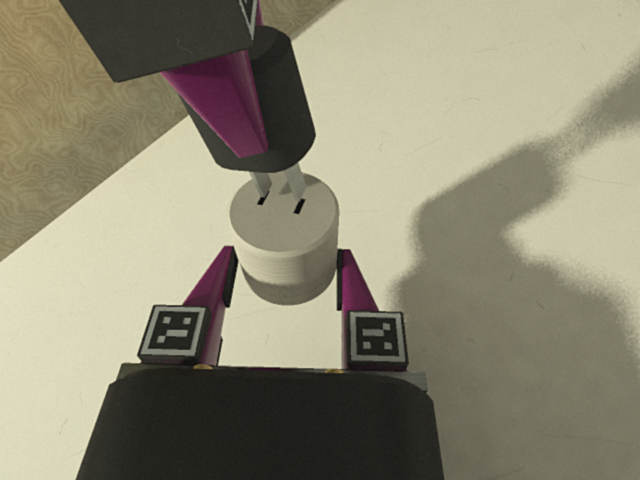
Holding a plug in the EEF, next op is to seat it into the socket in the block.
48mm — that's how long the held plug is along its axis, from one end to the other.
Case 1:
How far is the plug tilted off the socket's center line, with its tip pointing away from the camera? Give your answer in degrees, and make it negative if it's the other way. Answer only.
-5

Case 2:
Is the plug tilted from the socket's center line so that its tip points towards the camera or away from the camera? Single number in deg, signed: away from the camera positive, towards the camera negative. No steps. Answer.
-5
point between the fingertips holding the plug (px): (257, 113)

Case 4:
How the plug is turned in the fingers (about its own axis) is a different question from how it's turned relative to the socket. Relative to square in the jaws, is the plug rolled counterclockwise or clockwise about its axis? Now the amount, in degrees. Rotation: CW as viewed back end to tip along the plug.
clockwise, 24°
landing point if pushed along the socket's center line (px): (284, 198)
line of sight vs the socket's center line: 41°

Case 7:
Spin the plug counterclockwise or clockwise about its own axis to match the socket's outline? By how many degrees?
counterclockwise, 2°

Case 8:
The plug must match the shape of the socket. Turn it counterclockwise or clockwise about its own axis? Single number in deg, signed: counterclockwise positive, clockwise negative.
2
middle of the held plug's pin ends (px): (283, 192)

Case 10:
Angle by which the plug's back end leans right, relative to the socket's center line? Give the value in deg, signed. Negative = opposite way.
-12

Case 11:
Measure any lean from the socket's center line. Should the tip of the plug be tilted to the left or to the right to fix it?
The tip should be tilted to the left.
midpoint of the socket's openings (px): (281, 201)
